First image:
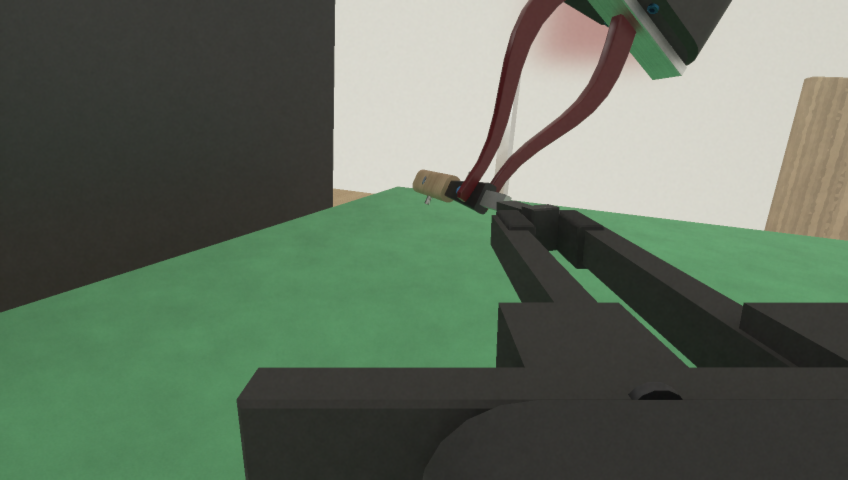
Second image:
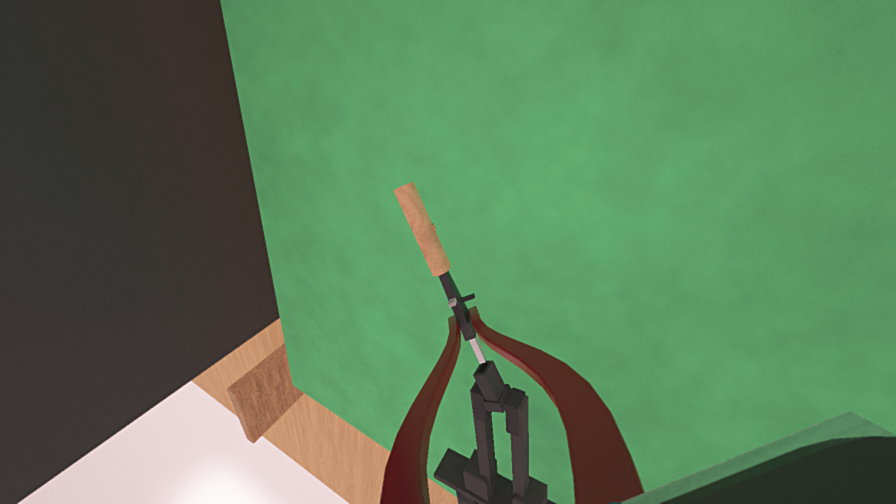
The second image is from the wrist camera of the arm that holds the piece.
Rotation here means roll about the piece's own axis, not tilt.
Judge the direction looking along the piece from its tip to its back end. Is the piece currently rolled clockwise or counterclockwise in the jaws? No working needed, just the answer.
counterclockwise
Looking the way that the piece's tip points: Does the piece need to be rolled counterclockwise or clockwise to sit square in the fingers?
counterclockwise
